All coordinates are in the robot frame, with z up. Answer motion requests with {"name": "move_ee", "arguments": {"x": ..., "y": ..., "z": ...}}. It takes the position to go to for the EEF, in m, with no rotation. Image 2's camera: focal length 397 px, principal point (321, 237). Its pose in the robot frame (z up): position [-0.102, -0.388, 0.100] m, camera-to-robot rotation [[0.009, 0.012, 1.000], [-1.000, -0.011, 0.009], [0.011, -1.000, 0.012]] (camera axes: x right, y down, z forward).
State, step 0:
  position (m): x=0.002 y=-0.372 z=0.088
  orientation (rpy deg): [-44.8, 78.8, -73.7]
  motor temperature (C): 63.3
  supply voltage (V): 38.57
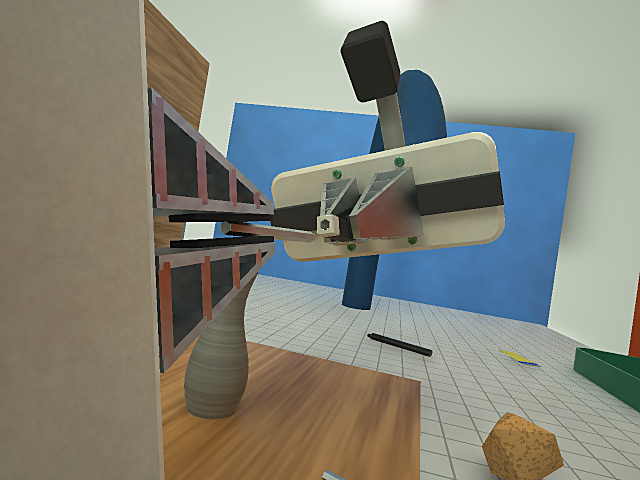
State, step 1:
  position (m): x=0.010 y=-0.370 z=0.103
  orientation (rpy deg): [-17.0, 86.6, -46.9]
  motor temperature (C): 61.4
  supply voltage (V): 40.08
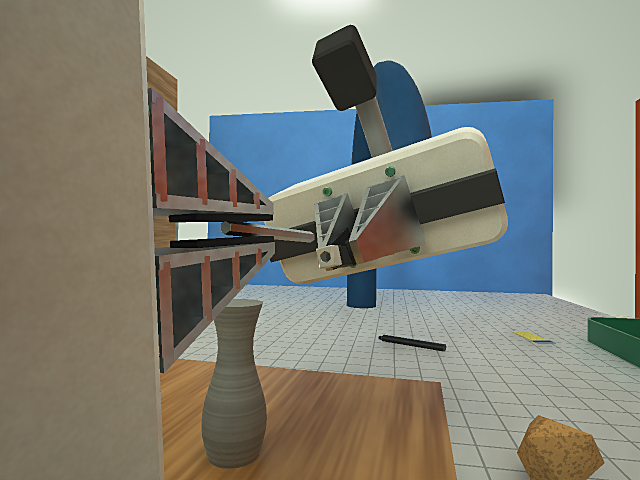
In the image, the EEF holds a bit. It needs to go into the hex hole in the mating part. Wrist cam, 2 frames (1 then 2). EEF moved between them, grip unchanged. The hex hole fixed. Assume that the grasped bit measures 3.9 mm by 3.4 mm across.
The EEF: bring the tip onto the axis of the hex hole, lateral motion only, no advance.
{"name": "move_ee", "arguments": {"x": 0.007, "y": -0.375, "z": 0.096}}

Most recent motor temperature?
61.4 C

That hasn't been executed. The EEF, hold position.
{"name": "move_ee", "arguments": {"x": 0.010, "y": -0.370, "z": 0.103}}

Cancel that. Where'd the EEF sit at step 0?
x=0.002 y=-0.372 z=0.088
